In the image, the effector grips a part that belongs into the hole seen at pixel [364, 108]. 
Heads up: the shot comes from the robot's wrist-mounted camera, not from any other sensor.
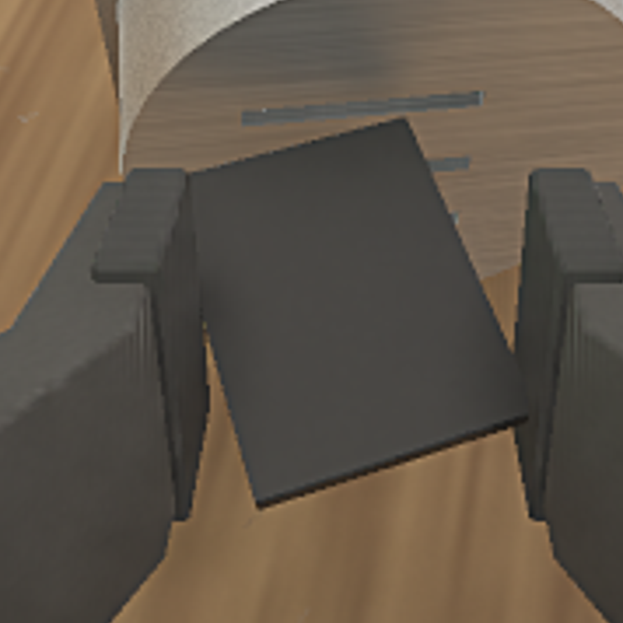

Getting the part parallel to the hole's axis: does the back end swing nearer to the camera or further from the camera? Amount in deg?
nearer, 3°
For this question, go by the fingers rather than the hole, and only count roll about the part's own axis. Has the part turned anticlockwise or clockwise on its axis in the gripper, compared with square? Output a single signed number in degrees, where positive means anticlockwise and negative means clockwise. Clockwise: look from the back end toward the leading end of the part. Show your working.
Across its leading end, its midline runs from (164, 184) to (405, 121)
Square in the fingers, that would run from (164, 185) to (405, 120)
So it's rolled about 1° clockwise
Final answer: -1
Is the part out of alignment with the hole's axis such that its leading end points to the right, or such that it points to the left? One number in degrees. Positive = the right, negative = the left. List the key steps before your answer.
Leading end at (287, 152)
30 mm back along its center line: (391, 438)
If it were straight, that would be at (327, 447)
The difference has a component of 64.4 px to the right
At about 12.41 px/mm, that's 64.4 / 12.41 = 5.2 mm
Its back end leans asin(5.2 / 30) = 10° that way, so its leading end points to the left
Final answer: -10
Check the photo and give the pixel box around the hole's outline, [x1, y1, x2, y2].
[240, 90, 485, 127]
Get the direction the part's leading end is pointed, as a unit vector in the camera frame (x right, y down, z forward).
[-0.32, -0.80, 0.50]
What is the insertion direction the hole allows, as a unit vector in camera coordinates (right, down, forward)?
[-0.15, -0.81, 0.56]
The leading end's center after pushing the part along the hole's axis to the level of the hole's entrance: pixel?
(282, 116)
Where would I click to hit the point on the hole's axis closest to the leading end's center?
(371, 144)
